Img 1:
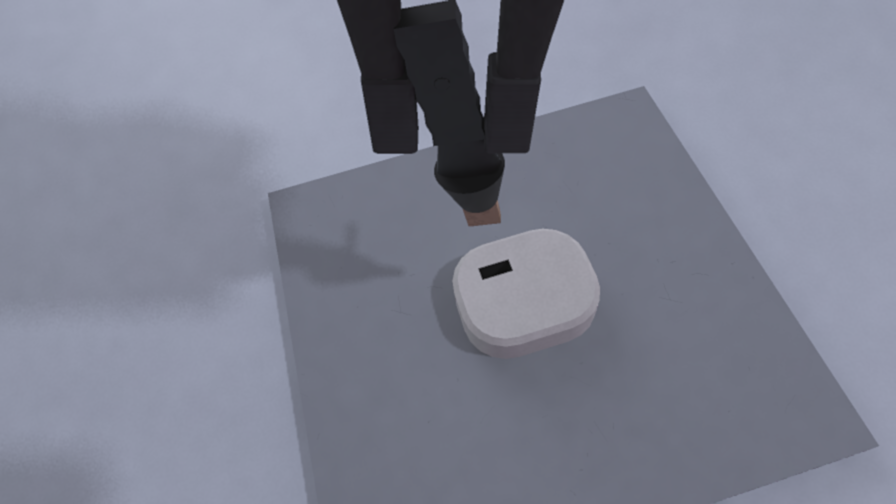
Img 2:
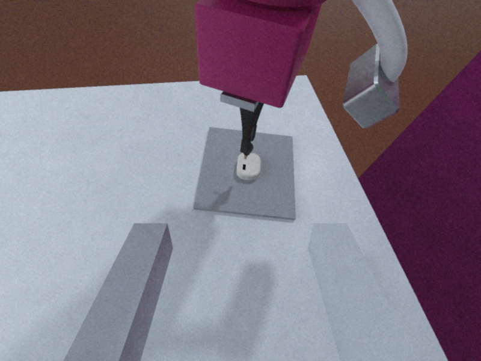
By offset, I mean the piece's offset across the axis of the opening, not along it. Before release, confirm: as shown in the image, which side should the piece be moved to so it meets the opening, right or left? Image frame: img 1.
Right

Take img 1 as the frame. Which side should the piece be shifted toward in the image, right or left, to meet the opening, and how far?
Right, 1.9 mm

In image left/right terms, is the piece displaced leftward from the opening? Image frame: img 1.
Yes

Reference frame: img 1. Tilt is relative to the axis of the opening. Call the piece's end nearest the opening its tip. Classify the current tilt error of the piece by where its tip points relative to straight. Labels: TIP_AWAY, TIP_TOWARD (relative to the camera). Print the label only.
TIP_AWAY

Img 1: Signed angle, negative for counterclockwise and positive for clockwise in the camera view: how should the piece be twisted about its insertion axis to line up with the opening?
-16°

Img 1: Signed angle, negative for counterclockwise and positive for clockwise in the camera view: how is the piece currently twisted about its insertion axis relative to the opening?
16°

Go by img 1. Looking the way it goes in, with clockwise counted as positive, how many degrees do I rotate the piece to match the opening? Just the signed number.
-16

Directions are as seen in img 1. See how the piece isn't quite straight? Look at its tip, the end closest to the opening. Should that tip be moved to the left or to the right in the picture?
Left
